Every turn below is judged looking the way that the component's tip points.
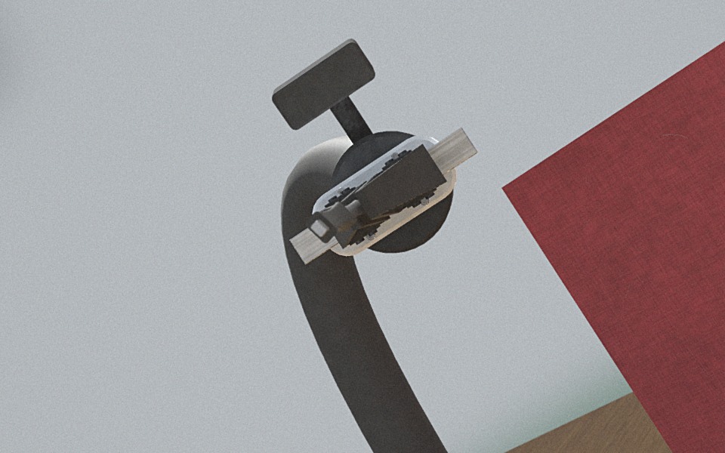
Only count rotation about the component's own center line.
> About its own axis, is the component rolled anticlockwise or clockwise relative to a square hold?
Clockwise

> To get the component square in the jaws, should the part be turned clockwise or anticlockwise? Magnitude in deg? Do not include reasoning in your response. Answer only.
Anticlockwise, 14°
